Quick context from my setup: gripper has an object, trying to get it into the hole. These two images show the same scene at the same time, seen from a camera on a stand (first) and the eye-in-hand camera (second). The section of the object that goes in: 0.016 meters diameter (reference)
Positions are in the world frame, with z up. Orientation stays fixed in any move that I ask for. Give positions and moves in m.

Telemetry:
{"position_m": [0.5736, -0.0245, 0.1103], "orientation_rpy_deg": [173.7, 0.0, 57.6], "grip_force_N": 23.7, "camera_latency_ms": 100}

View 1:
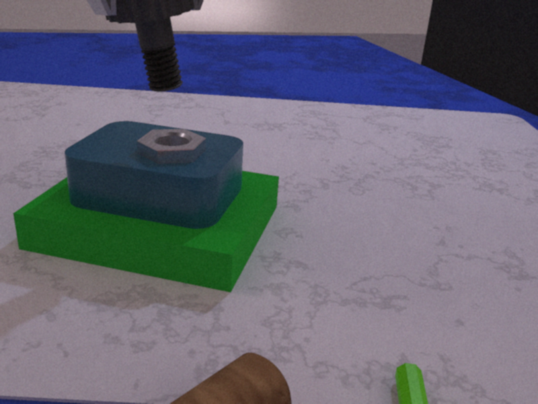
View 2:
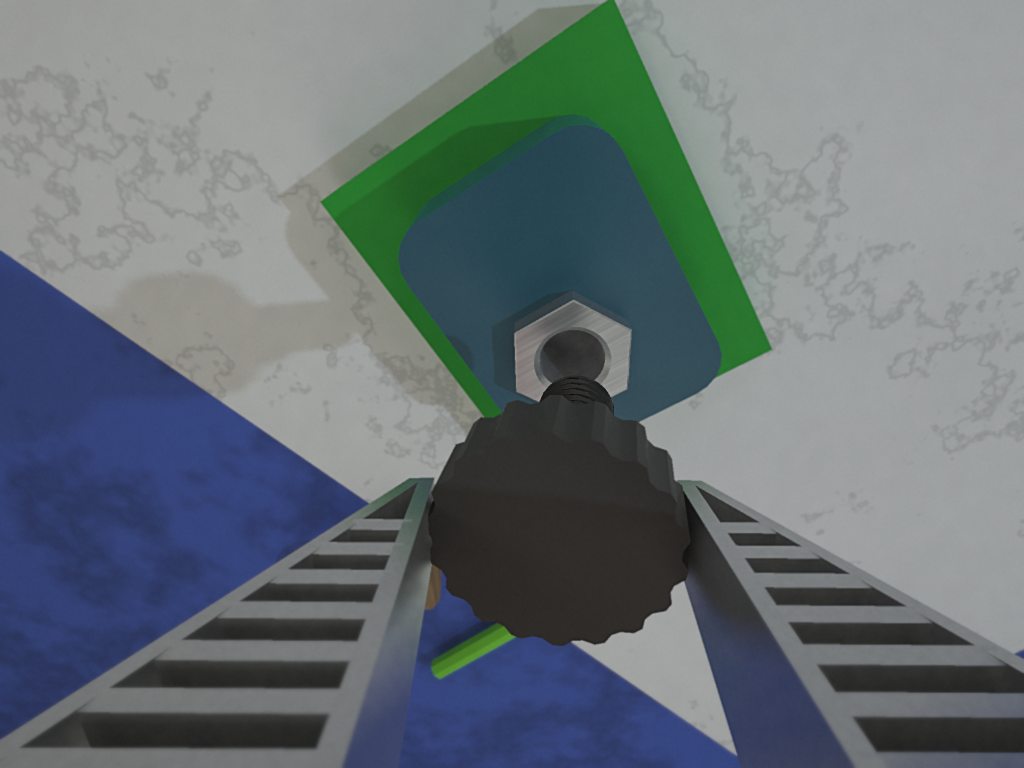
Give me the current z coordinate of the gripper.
0.1103 m
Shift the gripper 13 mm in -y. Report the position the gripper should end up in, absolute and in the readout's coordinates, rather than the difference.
[0.5736, -0.0375, 0.1103]
